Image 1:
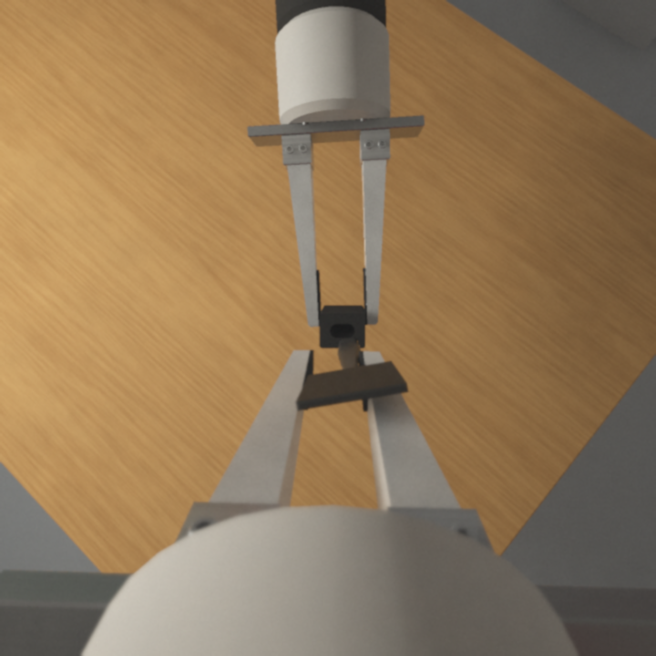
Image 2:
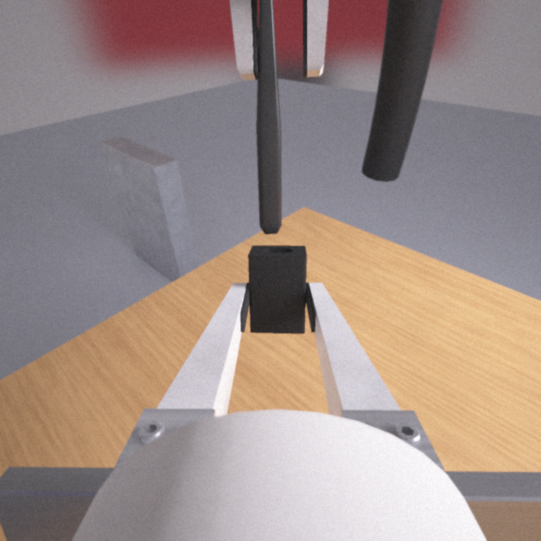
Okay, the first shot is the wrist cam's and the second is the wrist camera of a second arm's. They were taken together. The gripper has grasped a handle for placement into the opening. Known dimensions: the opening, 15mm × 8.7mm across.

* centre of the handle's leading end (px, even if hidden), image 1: [348, 341]
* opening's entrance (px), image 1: [342, 331]
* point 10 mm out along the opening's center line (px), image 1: [342, 334]
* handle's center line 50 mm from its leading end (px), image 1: [349, 353]
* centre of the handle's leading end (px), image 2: [270, 233]
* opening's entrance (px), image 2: [278, 250]
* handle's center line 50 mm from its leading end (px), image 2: [268, 126]
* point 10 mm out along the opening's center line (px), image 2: [278, 230]
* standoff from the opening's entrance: 7.6 mm
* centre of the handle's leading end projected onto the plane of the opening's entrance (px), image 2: [271, 248]
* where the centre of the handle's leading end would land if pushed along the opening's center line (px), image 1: [348, 339]

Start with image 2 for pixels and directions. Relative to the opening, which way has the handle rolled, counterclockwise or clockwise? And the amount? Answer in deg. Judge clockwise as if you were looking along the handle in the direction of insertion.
counterclockwise, 10.2°

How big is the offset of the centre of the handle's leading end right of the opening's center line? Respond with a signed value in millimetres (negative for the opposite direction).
-3.5

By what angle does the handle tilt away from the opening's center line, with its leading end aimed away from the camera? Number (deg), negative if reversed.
5.8

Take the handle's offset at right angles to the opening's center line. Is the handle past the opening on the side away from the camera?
Yes

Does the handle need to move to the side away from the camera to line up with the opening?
No

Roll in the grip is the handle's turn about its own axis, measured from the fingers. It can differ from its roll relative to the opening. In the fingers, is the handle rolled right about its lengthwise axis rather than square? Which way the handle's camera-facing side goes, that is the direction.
yes
